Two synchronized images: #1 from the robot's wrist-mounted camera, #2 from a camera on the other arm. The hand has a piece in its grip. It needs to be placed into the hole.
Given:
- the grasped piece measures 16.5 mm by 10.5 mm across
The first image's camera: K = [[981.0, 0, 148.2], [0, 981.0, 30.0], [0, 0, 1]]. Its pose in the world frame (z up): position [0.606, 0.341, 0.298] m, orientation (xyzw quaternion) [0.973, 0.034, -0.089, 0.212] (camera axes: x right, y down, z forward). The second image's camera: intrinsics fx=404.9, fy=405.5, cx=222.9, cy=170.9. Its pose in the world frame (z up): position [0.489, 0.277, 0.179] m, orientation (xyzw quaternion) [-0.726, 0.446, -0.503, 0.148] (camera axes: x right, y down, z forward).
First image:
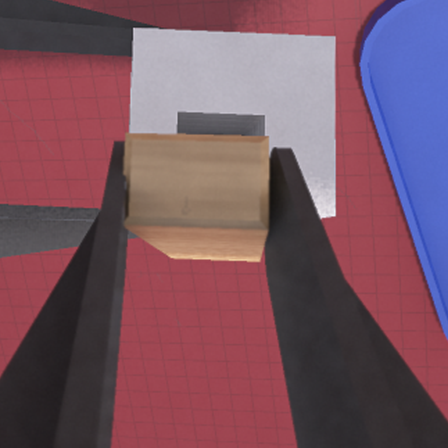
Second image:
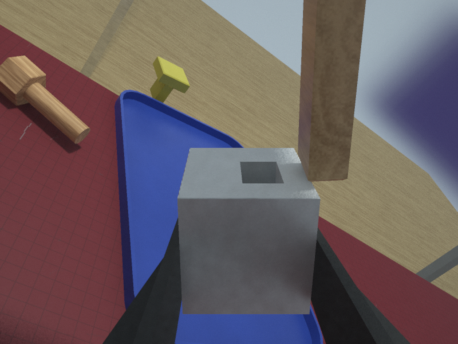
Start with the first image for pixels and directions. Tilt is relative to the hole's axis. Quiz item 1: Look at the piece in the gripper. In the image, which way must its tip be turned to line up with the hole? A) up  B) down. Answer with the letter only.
A

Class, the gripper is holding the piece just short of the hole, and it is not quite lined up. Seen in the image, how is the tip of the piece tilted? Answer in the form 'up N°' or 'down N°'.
down 3°

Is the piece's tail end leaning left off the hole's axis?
yes

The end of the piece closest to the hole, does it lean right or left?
It leans right.

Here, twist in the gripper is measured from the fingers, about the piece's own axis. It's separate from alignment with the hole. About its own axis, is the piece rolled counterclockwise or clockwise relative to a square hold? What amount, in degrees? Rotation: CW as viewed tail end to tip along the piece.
0°

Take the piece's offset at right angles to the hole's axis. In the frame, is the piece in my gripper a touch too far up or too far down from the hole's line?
down

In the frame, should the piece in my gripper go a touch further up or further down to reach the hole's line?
up
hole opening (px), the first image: [220, 142]
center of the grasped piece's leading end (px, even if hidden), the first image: [216, 231]
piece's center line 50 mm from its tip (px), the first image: [205, 205]
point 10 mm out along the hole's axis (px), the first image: [225, 136]
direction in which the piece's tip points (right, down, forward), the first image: [0.10, 0.27, 0.96]
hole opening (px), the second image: [260, 171]
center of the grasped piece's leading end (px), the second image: [320, 168]
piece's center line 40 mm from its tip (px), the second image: [330, 20]
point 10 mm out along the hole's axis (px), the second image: [261, 138]
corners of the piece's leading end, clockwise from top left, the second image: [301, 157], [330, 156], [342, 180], [310, 181]
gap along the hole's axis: 1 mm
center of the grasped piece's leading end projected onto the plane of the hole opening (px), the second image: [320, 172]
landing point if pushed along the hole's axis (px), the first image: [215, 231]

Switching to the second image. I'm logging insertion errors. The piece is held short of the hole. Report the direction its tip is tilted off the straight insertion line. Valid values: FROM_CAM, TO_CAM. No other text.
FROM_CAM

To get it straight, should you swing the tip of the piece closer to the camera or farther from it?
closer
